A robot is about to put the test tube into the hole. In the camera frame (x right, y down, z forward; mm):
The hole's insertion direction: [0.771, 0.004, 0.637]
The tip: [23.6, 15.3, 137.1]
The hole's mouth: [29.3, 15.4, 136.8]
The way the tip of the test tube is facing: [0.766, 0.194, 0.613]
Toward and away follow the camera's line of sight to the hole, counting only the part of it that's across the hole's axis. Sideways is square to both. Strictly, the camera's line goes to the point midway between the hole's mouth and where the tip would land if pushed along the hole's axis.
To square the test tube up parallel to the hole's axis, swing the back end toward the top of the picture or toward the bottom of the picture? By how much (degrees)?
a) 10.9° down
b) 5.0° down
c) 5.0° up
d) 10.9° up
a
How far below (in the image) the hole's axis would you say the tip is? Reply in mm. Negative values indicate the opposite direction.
-0.7
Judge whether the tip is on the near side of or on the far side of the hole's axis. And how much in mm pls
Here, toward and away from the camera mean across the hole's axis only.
Far side, 3.9 mm
